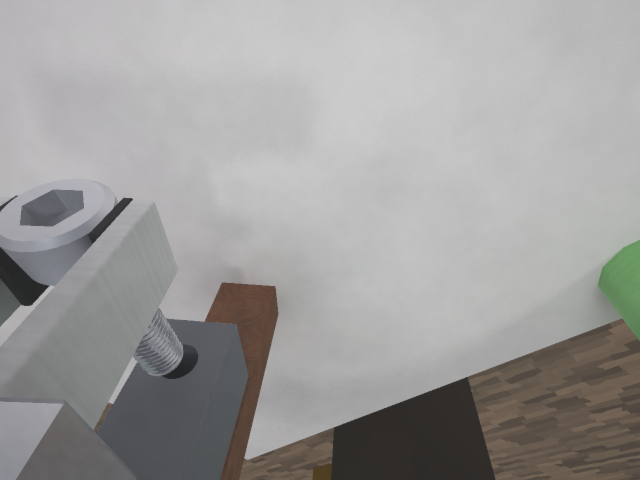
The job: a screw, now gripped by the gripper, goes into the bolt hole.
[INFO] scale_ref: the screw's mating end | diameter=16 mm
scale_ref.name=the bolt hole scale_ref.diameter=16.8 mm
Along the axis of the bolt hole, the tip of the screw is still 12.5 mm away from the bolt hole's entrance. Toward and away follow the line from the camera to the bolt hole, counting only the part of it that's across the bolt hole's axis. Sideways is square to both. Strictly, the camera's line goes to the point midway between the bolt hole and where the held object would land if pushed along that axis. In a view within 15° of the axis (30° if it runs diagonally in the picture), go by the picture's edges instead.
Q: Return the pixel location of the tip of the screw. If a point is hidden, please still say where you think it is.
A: (163, 357)
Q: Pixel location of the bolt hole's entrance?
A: (178, 361)
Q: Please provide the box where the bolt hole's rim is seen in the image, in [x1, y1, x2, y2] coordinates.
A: [157, 344, 198, 379]
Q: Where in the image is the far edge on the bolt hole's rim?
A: (172, 347)
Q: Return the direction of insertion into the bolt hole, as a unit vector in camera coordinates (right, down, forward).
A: [-0.01, 0.79, 0.62]
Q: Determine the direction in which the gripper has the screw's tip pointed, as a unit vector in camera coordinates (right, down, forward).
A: [-0.02, 0.69, 0.73]
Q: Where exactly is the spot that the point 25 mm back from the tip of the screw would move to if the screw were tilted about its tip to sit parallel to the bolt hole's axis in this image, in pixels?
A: (143, 317)
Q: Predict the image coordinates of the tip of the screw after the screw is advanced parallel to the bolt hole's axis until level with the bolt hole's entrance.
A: (172, 374)
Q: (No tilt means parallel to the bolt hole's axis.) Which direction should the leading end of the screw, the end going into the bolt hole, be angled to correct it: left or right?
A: left
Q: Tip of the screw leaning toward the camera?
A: No
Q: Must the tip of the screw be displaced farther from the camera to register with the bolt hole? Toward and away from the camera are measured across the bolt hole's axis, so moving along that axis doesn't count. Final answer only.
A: yes
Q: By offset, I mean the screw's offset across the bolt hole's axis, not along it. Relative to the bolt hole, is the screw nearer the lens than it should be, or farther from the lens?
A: Nearer
